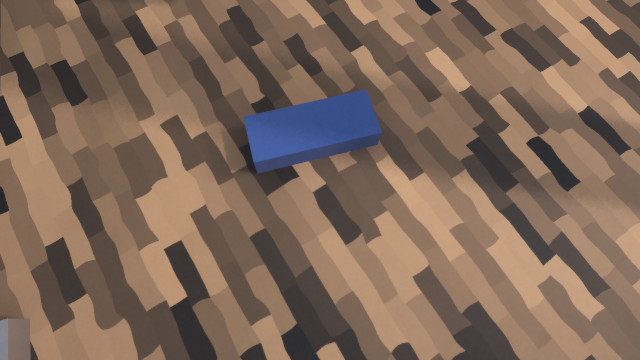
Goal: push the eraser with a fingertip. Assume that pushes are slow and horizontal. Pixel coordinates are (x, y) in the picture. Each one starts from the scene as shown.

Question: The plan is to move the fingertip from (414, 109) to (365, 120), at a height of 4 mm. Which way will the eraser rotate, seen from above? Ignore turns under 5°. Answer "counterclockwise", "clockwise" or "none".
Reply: none

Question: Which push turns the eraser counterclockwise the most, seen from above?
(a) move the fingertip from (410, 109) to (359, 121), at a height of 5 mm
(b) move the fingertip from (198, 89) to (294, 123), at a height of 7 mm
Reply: (b)

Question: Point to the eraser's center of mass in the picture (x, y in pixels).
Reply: (312, 131)

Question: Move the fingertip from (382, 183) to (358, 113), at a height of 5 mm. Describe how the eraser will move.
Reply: It slides, and turns counterclockwise by about 35° (seen from above).

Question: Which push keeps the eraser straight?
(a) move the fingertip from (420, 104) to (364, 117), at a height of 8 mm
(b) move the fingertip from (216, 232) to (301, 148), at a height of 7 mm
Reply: (a)

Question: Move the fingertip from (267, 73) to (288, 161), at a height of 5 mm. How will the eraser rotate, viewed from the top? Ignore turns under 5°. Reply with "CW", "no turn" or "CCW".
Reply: CCW
